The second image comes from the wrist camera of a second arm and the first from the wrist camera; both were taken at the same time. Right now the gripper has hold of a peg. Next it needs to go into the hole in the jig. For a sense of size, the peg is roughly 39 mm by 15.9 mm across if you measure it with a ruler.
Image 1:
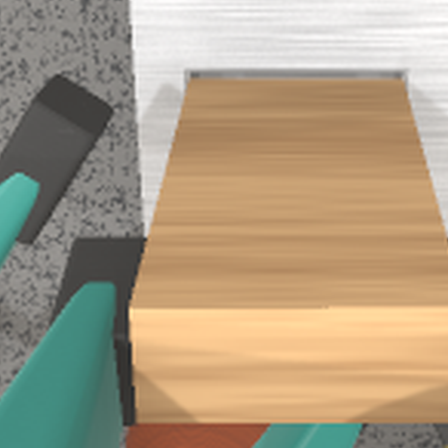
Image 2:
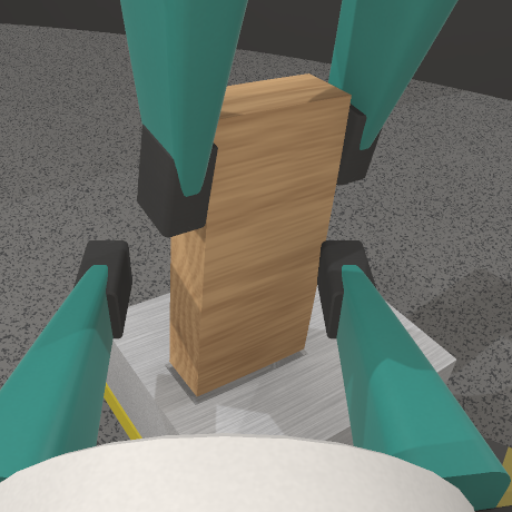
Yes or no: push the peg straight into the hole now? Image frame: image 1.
Yes. It's lined up and straight, so guide it straight in.

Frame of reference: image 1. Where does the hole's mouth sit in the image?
(296, 116)

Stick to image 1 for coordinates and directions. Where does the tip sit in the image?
(296, 119)

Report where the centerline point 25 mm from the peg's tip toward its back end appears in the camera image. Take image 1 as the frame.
(296, 172)

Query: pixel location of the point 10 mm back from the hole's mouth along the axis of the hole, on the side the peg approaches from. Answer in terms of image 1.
(296, 135)

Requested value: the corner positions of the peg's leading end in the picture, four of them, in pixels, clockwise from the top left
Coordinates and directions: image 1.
(189, 78), (403, 78), (400, 159), (192, 159)

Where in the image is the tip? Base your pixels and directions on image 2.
(238, 355)

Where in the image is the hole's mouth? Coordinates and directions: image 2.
(237, 359)

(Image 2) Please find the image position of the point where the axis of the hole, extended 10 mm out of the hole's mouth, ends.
(240, 336)

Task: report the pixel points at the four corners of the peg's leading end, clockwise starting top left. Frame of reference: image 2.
(169, 361), (274, 319), (304, 348), (196, 396)

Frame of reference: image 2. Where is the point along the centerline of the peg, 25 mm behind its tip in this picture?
(245, 292)

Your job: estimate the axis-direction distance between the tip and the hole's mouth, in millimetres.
1.9

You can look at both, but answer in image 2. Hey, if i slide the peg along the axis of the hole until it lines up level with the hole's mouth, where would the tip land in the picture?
(237, 359)

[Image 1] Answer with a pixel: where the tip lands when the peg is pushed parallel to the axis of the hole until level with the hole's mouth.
(296, 116)
